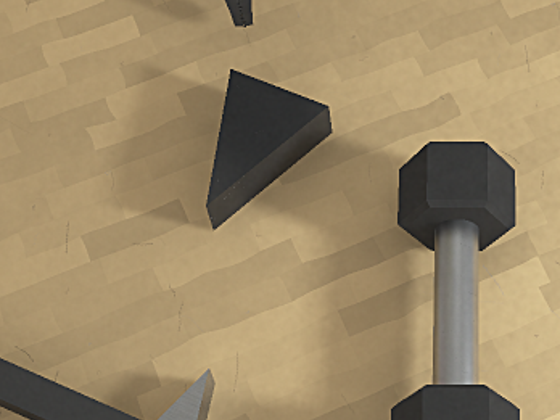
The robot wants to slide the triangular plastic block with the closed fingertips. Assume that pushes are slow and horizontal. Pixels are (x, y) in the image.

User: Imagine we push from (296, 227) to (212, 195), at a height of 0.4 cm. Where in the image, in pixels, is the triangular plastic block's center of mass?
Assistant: (258, 138)

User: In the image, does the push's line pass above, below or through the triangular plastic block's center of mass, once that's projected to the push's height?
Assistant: Below it

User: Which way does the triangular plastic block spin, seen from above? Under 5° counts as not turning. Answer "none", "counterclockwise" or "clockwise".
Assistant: clockwise
